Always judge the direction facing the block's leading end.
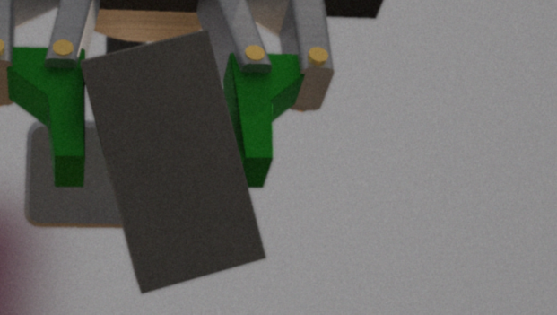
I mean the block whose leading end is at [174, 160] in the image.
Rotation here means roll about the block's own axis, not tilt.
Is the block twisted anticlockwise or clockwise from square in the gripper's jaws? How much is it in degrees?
16° anticlockwise
